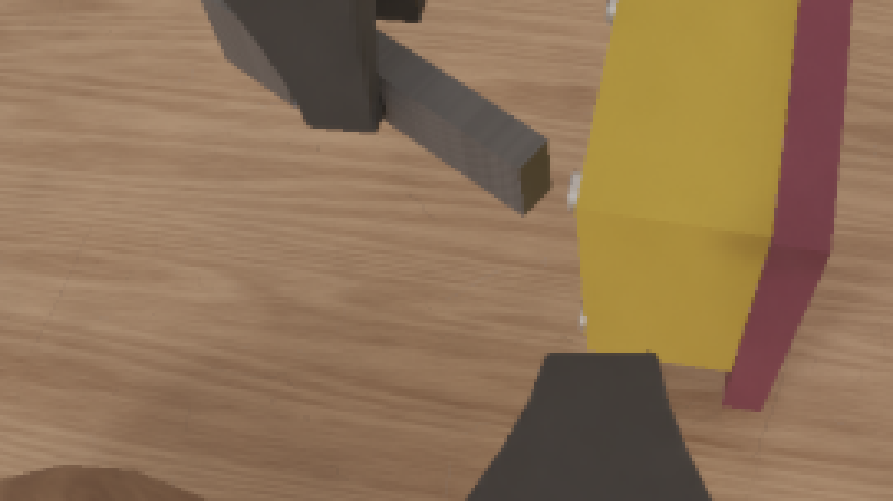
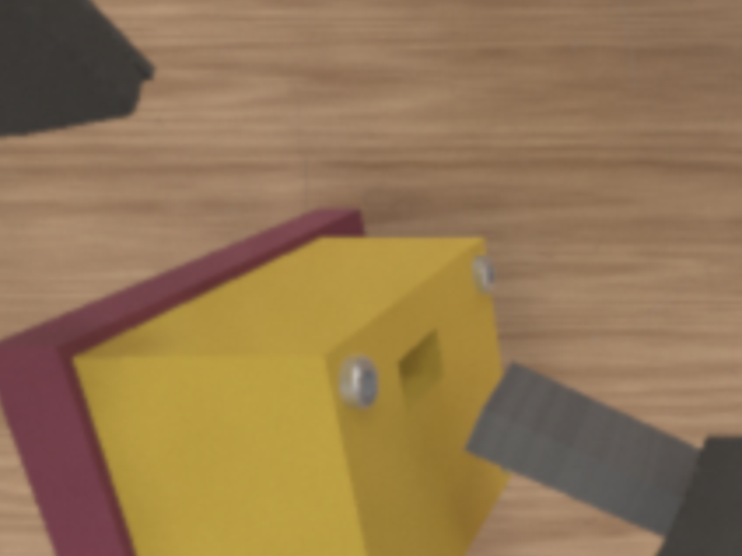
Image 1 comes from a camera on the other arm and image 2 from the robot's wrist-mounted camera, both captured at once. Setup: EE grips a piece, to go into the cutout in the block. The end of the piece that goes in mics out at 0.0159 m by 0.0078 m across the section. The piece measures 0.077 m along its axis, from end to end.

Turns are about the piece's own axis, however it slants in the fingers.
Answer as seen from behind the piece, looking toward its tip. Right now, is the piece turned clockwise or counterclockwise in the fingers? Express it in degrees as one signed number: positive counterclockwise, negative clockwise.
-6
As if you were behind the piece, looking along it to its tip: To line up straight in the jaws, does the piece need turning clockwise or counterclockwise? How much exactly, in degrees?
Counterclockwise, 6°
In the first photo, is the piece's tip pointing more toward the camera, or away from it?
Toward
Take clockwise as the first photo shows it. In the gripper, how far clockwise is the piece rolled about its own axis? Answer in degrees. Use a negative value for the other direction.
-6
